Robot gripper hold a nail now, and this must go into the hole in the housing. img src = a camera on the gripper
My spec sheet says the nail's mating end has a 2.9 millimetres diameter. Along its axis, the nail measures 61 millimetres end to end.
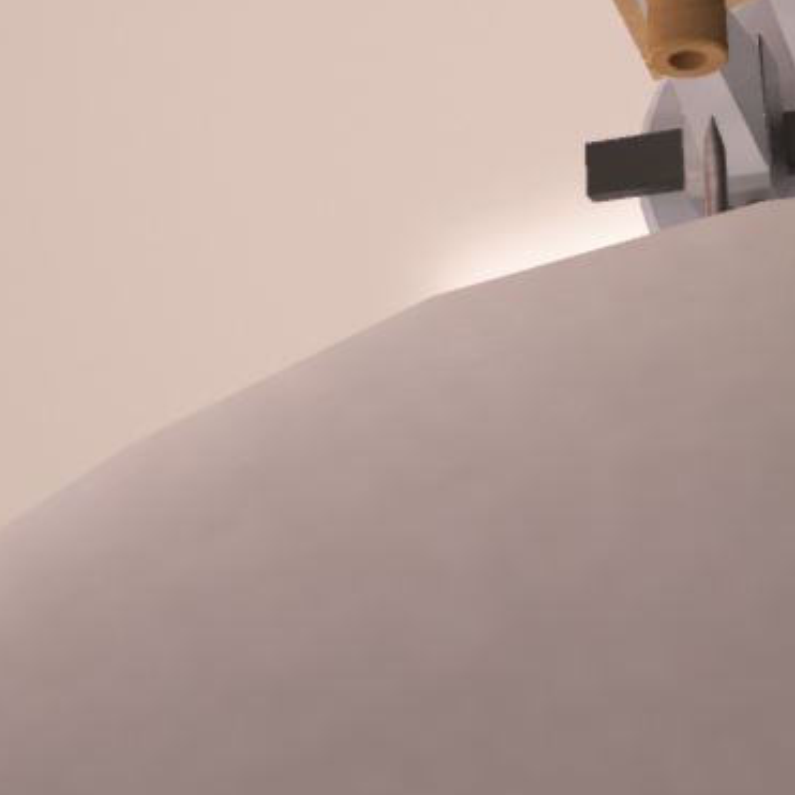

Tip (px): (711, 115)
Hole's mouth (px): (687, 61)
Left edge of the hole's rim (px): (667, 62)
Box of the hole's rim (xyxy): [668, 51, 707, 70]
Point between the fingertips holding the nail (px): (732, 491)
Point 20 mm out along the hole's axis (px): (694, 214)
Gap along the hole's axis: 6 mm
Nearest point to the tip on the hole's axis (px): (689, 105)
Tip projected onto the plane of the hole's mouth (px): (709, 71)

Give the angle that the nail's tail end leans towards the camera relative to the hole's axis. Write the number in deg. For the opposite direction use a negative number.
-3

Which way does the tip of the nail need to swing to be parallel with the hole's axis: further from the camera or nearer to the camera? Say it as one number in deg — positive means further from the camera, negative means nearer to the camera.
+3

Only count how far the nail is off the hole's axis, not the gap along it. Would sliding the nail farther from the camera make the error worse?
Yes

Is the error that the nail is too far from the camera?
Yes
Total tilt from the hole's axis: 3 degrees
